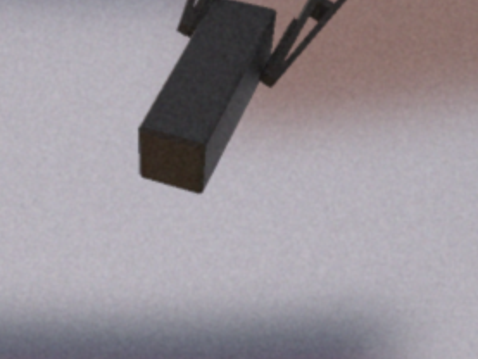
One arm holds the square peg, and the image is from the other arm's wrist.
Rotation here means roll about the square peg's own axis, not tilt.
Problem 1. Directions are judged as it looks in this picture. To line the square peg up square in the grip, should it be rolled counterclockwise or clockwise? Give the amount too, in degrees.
22.1° clockwise
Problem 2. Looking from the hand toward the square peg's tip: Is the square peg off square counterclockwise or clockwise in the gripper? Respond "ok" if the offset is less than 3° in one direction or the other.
Clockwise
